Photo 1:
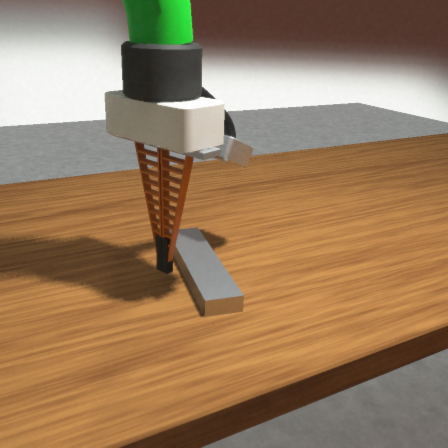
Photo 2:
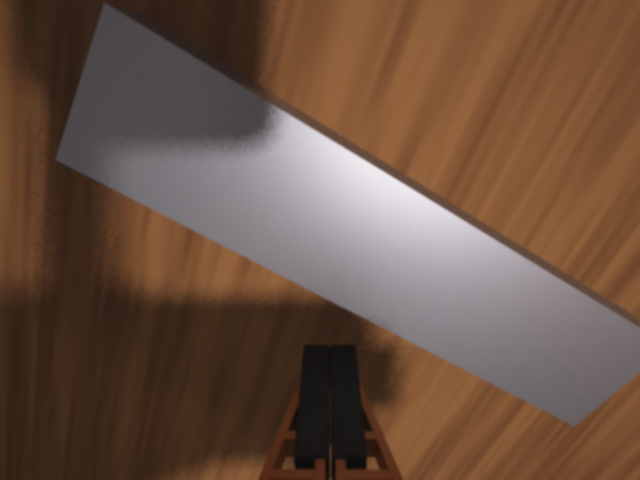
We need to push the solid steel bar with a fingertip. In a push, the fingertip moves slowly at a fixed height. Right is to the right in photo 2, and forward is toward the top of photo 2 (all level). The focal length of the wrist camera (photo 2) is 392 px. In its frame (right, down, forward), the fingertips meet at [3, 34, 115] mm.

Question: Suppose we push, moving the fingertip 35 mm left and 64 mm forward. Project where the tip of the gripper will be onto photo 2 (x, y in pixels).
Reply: [176, 127]

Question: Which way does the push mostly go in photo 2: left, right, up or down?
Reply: up

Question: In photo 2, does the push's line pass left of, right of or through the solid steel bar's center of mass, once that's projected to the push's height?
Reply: Left of it

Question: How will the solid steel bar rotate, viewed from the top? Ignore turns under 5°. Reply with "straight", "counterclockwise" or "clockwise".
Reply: clockwise

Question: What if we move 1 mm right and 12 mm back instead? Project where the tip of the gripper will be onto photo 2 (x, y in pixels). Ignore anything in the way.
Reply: [331, 387]
